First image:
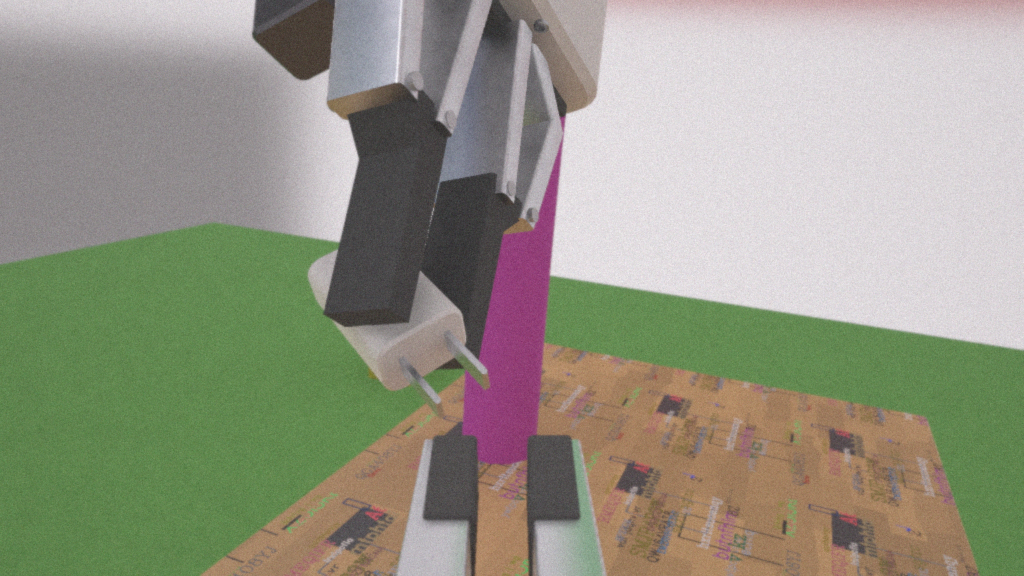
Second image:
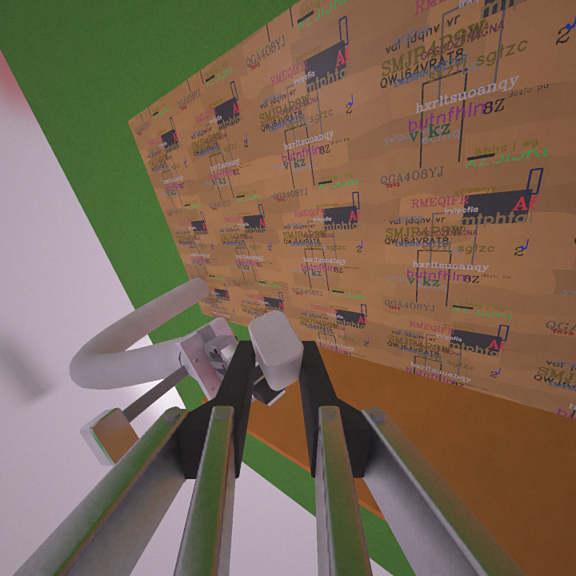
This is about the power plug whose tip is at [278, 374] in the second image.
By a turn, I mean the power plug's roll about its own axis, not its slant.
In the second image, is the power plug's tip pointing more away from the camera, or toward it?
Away

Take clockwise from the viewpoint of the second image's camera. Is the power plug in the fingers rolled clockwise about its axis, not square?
No

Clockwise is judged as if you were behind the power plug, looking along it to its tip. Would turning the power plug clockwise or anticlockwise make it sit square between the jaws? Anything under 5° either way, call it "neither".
Clockwise

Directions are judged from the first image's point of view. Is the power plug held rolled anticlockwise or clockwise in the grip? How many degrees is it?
Clockwise, 28°

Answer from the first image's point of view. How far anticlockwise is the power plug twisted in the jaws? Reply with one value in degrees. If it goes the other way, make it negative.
-28
